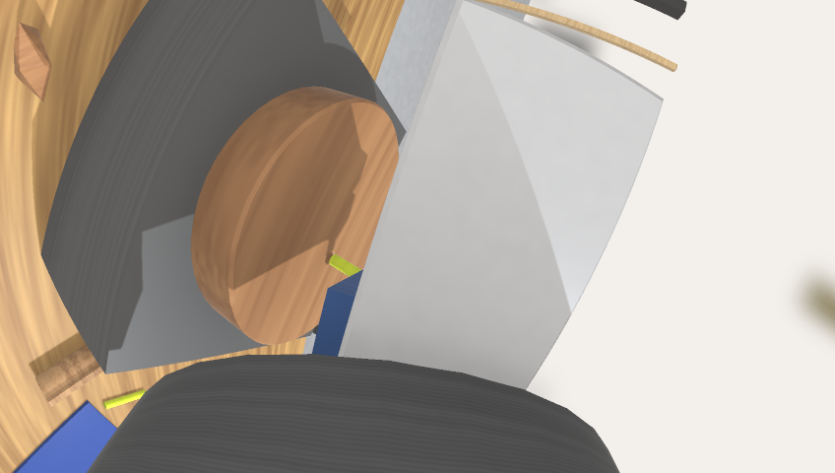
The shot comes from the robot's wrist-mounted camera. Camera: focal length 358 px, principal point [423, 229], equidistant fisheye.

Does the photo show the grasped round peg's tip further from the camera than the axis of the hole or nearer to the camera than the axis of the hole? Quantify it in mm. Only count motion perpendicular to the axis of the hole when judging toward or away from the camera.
1.6 mm nearer
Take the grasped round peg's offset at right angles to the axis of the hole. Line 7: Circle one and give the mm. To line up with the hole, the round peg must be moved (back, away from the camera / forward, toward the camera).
Back, away from the camera, 1.6 mm
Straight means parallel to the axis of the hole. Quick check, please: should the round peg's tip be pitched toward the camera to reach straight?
Yes
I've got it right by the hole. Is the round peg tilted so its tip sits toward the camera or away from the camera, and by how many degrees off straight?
Tip away from the camera, 9°
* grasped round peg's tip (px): [333, 259]
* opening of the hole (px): [329, 257]
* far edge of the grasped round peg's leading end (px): [336, 261]
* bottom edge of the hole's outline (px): [326, 263]
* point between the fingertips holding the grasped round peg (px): [390, 284]
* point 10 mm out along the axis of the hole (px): [352, 269]
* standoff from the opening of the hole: 2.4 mm
